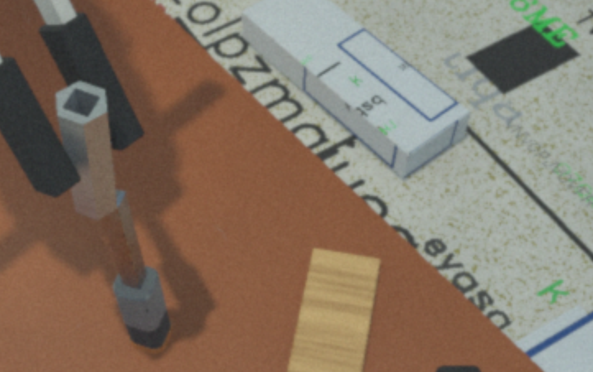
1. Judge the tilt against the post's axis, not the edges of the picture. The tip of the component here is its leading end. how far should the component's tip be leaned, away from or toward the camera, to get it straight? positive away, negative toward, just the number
-4°
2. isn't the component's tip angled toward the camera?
no
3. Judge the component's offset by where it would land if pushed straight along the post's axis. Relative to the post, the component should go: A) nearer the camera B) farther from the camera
B
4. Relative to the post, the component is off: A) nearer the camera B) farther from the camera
A
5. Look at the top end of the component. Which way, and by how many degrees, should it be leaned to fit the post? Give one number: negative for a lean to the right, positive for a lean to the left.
+5°
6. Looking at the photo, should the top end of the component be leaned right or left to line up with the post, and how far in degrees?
Left, 5°
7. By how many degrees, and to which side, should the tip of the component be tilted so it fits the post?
5° to the right
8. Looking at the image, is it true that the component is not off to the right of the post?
Yes
